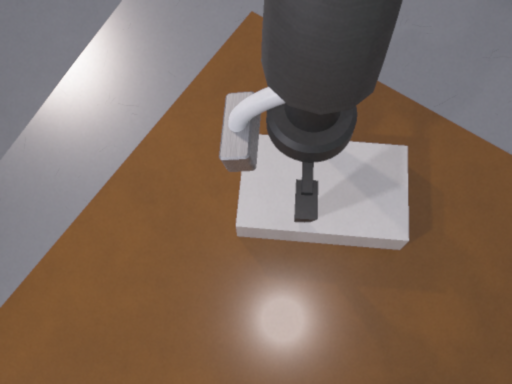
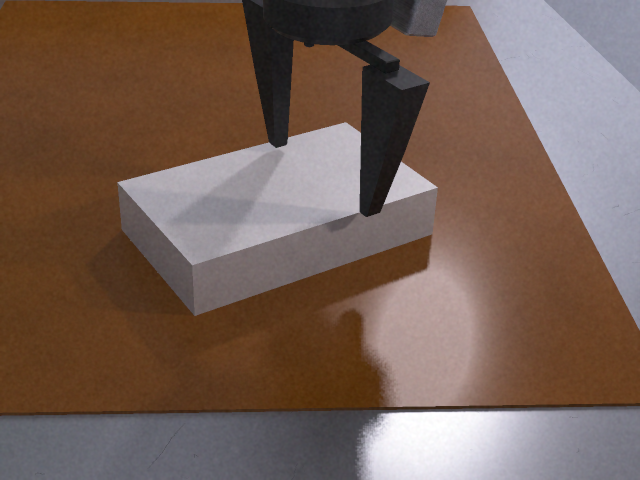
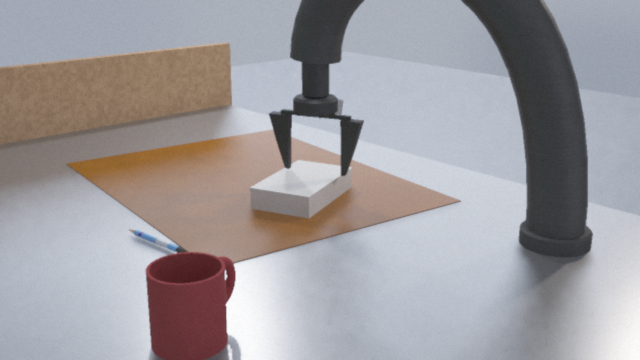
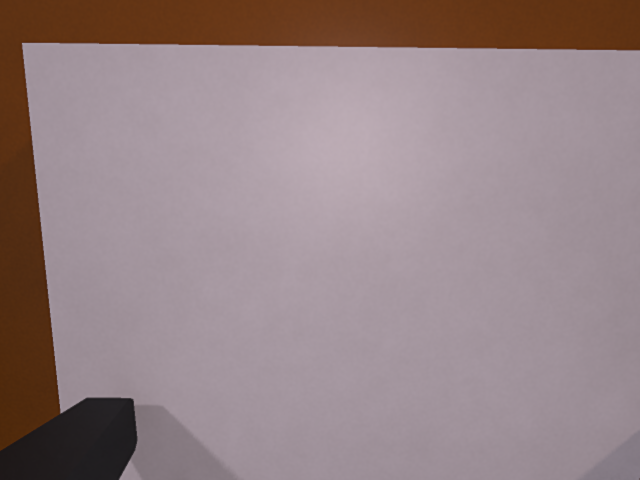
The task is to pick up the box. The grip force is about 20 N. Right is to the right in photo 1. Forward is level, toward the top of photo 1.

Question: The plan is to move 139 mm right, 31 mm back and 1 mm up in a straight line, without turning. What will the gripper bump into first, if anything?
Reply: Nothing
